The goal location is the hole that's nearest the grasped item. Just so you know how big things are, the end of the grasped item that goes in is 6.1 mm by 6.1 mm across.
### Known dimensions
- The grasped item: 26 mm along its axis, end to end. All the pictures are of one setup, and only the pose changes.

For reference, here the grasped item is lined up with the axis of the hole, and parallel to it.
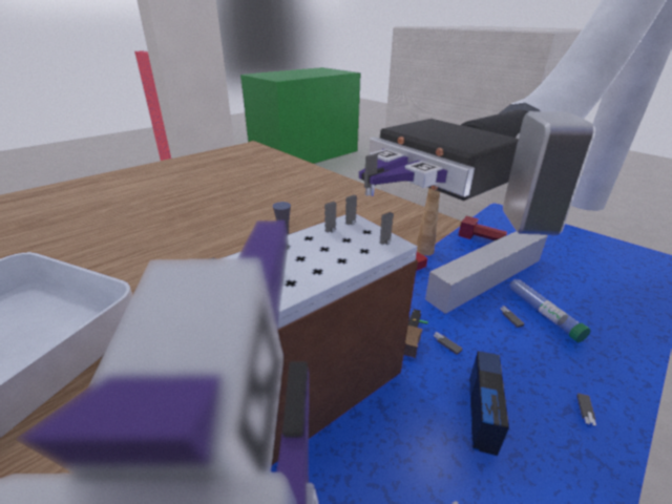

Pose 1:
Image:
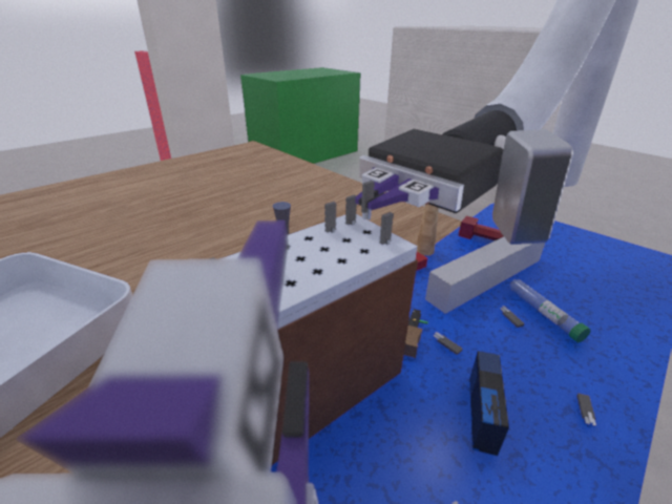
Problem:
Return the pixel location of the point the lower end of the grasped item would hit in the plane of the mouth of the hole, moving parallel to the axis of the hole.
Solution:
(365, 229)

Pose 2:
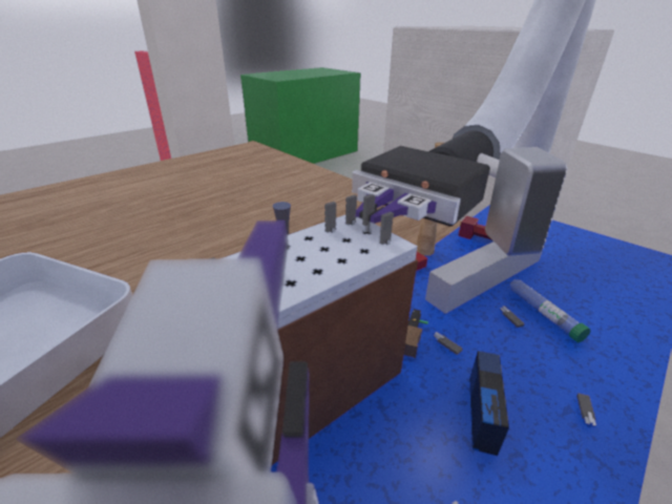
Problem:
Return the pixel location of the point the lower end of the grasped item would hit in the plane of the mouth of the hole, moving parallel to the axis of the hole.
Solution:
(367, 232)

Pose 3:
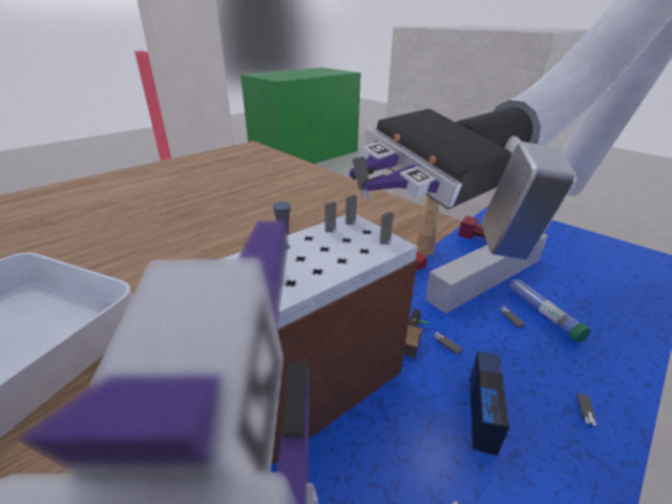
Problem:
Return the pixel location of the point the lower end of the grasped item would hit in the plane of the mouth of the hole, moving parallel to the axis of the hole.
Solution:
(364, 231)

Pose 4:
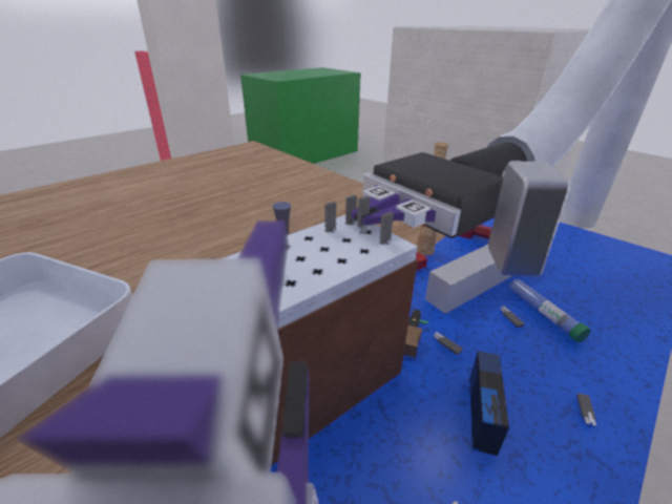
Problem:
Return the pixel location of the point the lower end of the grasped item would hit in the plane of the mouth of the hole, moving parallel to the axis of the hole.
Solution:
(362, 232)

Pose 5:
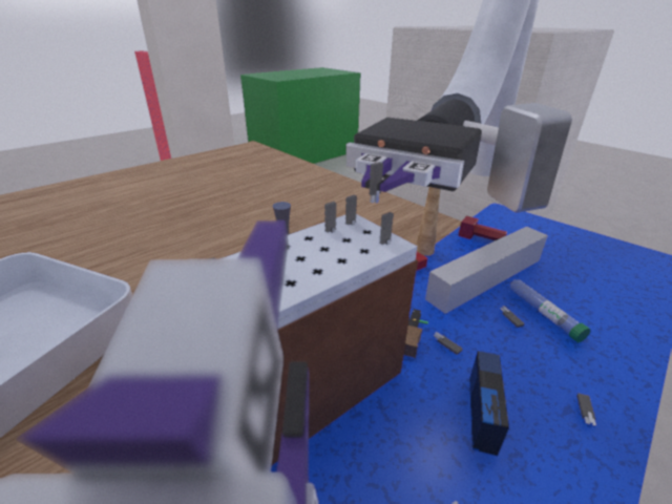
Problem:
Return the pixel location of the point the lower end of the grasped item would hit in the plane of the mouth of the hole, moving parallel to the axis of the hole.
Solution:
(372, 230)
